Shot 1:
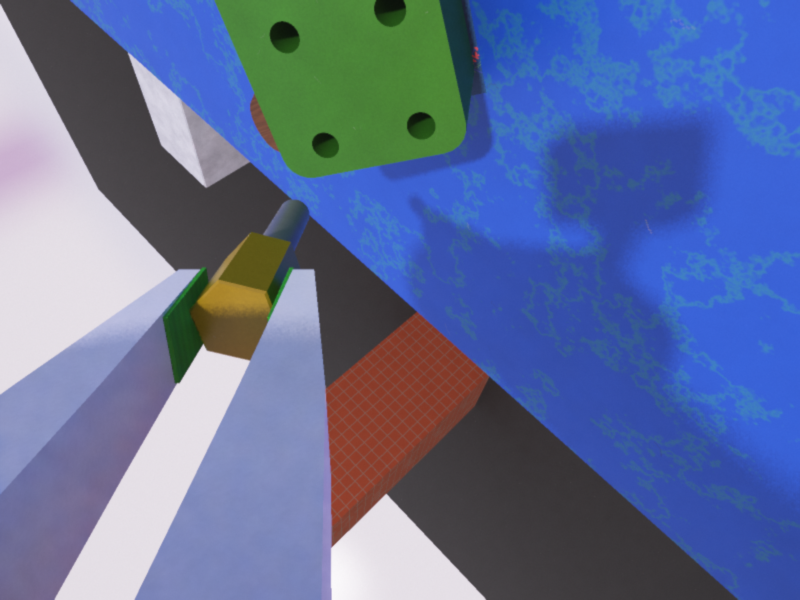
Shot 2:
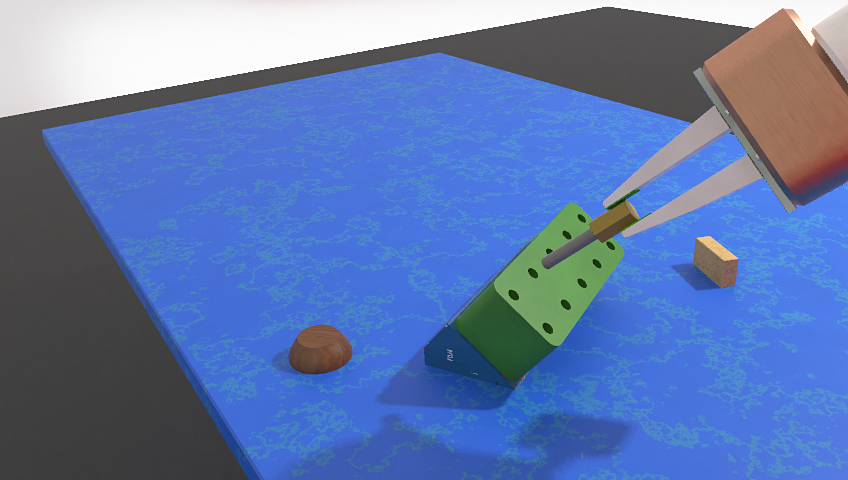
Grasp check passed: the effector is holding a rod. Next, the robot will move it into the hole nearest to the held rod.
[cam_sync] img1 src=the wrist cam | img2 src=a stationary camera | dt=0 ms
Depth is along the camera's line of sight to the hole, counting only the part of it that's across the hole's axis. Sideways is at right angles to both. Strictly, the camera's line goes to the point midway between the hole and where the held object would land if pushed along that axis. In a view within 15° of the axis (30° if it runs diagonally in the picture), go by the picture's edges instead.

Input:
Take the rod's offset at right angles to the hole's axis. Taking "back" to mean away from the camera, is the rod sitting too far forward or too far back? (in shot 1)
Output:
too far back

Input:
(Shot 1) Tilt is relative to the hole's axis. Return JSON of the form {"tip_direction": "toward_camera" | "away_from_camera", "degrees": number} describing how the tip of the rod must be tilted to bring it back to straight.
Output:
{"tip_direction": "toward_camera", "degrees": 18}

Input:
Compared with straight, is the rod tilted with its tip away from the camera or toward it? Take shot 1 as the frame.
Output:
It's tilted with its tip away from the camera.
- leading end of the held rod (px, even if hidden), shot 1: (295, 212)
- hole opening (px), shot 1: (325, 145)
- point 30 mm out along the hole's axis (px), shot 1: (304, 186)
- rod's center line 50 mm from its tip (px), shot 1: (263, 271)
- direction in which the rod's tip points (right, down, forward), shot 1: [0.00, -0.42, 0.91]
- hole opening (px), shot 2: (513, 295)
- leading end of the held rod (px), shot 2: (544, 264)
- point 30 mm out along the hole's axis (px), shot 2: (535, 273)
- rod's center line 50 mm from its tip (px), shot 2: (599, 230)
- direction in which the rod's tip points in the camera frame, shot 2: [-0.73, 0.52, 0.45]
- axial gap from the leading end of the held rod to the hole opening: 42.9 mm
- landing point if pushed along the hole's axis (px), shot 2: (511, 295)
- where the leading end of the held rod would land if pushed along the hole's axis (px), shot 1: (326, 151)
